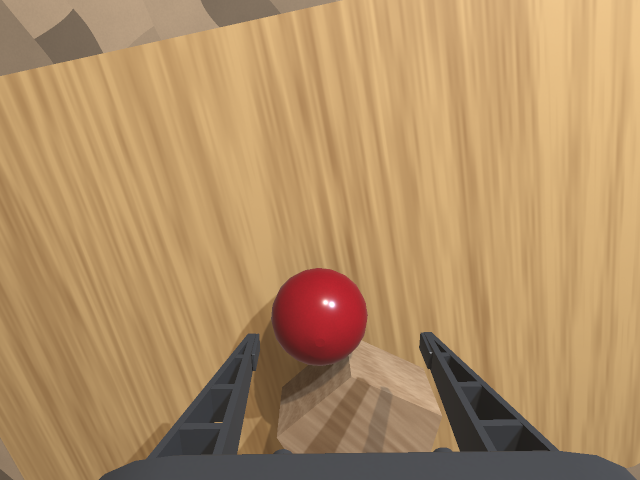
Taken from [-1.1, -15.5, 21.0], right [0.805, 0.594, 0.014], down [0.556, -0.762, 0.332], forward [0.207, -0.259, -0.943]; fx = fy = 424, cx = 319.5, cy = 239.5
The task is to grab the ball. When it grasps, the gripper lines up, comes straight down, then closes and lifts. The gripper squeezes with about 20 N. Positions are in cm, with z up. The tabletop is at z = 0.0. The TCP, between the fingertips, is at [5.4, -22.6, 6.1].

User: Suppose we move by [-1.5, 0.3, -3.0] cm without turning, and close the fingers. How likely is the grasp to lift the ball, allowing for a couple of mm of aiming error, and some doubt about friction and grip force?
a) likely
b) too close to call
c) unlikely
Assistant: c

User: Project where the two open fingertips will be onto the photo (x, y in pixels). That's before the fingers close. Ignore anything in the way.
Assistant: [244, 284] and [383, 283]

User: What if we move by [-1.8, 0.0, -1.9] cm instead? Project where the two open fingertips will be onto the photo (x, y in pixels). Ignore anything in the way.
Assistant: [231, 296] and [378, 295]
